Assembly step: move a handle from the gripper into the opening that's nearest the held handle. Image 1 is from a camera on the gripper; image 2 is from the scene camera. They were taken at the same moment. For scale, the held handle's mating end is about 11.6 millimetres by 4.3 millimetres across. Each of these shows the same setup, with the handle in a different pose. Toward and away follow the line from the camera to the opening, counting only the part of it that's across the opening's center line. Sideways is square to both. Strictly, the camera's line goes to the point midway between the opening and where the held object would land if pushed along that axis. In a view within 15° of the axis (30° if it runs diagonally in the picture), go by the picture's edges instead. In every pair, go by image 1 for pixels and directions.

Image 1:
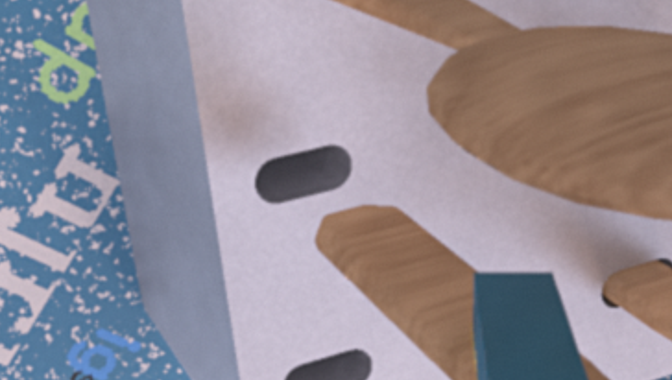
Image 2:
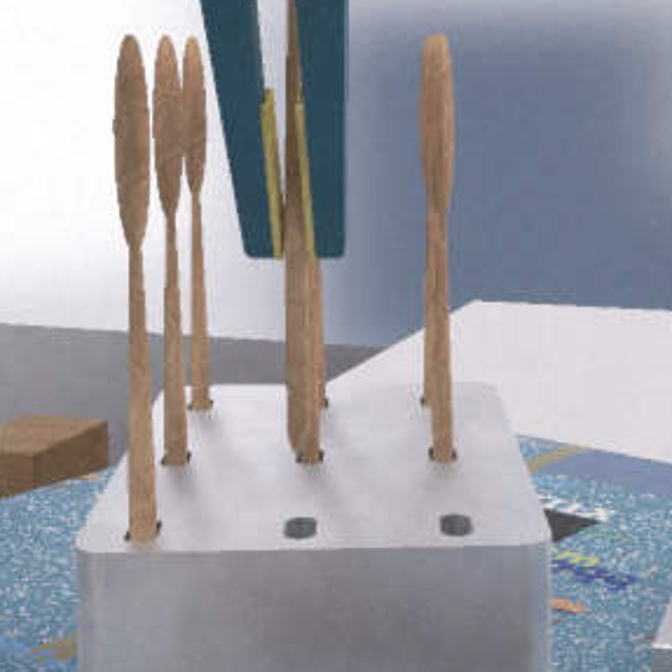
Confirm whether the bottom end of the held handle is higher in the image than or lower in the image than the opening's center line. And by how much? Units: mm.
0.1 mm lower

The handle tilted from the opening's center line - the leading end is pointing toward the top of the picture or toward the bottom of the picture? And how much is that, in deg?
0 degrees

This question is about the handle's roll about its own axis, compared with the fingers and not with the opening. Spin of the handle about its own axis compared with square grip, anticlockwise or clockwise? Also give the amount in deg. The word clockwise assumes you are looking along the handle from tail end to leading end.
5 degrees anticlockwise

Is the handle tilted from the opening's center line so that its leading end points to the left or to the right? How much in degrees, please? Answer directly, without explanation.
0 degrees
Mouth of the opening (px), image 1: (304, 174)
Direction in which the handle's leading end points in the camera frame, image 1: [-0.42, -0.38, 0.83]

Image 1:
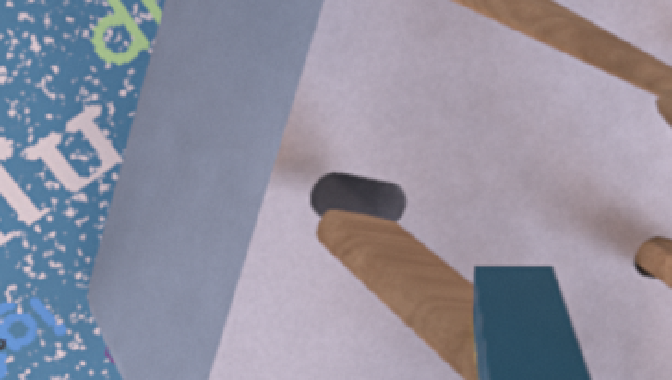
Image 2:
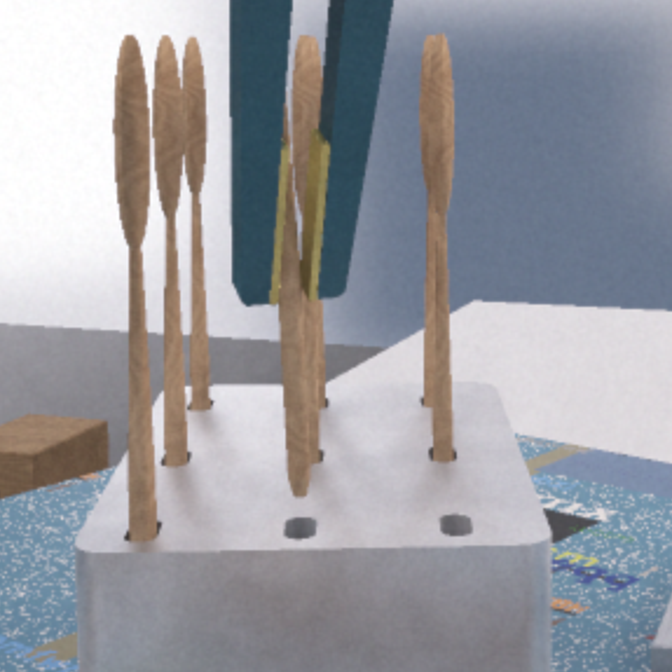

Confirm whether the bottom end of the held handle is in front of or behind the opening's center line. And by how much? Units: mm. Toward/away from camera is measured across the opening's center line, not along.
4.2 mm in front

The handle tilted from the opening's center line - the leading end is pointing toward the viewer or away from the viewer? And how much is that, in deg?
0 degrees

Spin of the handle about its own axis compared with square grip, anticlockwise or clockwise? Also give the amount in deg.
18 degrees clockwise

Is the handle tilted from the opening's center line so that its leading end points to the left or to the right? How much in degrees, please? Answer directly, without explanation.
2 degrees left
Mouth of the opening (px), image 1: (359, 200)
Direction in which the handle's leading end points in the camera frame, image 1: [-0.42, -0.37, 0.83]

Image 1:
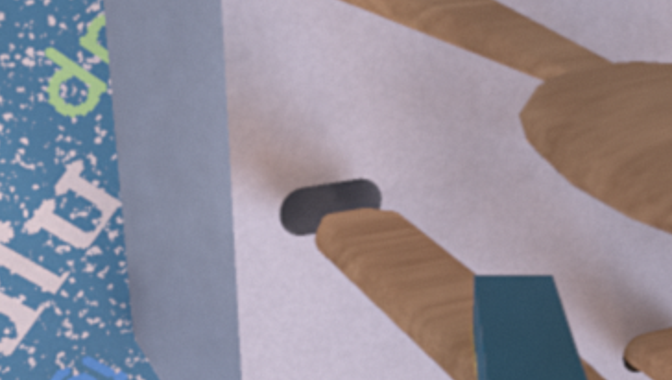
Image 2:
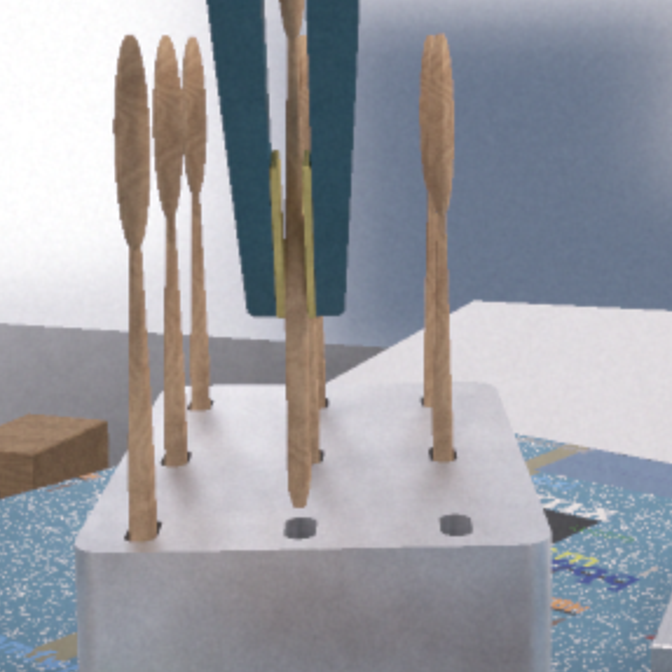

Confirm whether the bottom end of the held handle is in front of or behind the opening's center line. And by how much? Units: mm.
0.0 mm

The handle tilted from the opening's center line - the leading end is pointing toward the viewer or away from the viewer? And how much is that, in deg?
0 degrees

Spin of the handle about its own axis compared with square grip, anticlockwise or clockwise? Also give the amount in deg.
0 degrees

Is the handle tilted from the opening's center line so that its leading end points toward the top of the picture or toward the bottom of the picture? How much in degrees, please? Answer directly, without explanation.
0 degrees
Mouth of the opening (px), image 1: (331, 207)
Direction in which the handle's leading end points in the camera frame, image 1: [-0.42, -0.37, 0.83]
